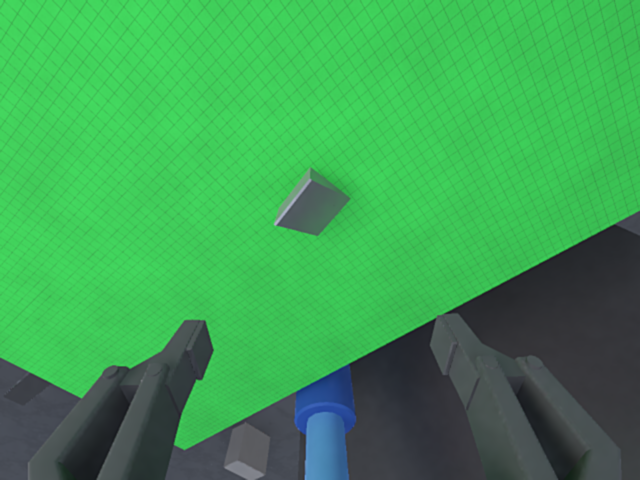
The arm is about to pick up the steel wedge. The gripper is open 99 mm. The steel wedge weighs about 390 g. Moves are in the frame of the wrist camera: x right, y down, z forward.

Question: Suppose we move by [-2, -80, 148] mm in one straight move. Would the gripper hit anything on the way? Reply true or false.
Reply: true

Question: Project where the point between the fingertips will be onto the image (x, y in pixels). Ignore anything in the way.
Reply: [318, 200]
